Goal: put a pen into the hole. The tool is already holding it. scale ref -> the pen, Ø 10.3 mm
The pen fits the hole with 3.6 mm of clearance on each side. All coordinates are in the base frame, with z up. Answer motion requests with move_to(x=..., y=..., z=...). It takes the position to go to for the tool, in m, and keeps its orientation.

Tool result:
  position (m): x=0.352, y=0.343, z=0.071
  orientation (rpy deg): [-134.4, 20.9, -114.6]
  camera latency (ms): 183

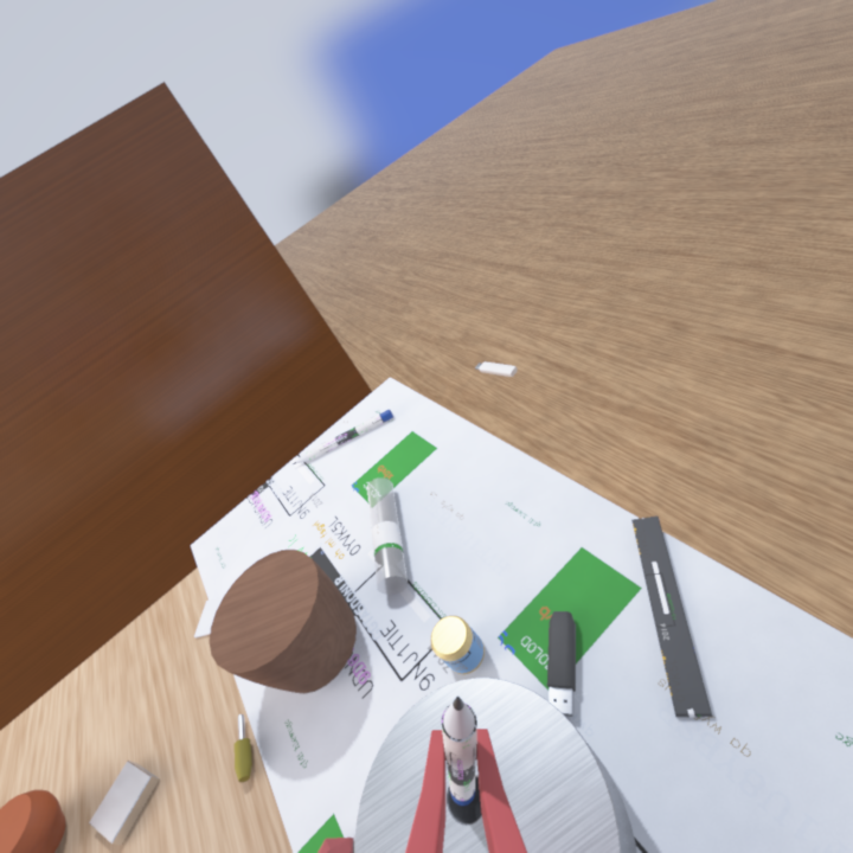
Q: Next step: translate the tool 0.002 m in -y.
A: move_to(x=0.352, y=0.341, z=0.071)
